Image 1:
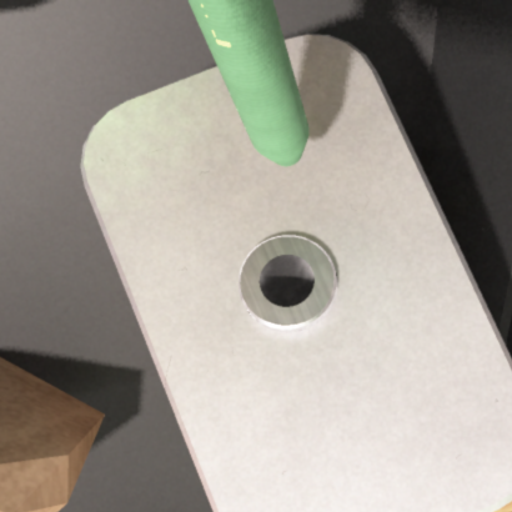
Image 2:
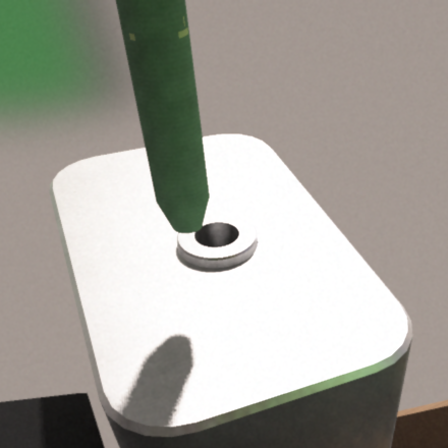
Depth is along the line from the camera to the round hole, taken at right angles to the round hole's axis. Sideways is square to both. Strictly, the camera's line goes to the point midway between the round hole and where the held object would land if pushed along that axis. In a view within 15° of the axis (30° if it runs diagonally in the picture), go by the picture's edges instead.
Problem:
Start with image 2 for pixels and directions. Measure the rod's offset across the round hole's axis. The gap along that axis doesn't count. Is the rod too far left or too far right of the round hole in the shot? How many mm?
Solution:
Left, 4.9 mm
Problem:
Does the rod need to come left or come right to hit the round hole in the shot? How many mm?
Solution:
Right, 4.9 mm
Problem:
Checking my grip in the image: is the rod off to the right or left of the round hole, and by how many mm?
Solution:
Left, 4.9 mm
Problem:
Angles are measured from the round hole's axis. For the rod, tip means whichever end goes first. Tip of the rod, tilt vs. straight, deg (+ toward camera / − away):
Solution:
1.8°
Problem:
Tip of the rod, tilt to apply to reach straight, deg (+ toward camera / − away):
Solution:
-1.8°
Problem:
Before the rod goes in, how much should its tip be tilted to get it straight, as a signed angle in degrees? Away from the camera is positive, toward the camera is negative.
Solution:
+1.8°
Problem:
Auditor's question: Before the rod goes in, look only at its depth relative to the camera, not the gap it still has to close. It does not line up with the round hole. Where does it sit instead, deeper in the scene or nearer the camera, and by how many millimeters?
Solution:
Nearer the camera, 14.5 mm
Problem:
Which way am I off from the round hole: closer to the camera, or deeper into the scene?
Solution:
Closer to the camera.
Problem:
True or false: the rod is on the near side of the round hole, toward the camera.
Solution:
True
